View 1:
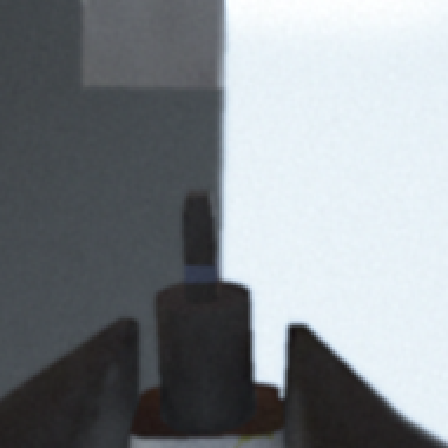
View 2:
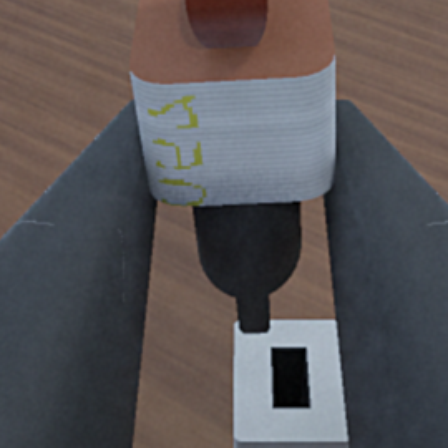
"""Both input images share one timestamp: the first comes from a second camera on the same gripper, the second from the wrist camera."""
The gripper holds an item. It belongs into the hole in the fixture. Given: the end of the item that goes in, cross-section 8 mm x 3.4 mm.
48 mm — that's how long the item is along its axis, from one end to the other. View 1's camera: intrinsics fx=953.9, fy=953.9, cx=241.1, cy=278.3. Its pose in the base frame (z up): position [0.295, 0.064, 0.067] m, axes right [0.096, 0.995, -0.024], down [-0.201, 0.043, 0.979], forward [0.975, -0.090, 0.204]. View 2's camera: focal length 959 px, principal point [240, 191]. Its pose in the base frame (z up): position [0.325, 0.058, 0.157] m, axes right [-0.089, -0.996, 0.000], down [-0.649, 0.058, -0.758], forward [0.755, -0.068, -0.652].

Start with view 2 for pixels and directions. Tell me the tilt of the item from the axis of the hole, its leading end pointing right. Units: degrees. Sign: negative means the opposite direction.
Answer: 4

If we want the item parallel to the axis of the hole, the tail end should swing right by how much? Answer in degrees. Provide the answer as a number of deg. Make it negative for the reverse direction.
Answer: 4
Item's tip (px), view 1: [198, 192]
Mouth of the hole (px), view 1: [159, 86]
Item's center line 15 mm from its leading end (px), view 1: [205, 330]
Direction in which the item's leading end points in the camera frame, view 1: [-0.04, -0.98, -0.21]
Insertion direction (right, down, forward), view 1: [0.02, -0.98, -0.20]
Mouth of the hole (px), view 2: [290, 377]
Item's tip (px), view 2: [255, 313]
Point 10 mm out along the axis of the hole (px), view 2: [293, 318]
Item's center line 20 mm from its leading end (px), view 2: [244, 170]
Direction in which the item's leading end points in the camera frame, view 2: [0.06, 0.76, 0.65]
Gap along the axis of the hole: 11 mm
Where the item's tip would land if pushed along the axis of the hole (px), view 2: [254, 376]
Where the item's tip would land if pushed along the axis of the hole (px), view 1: [200, 87]
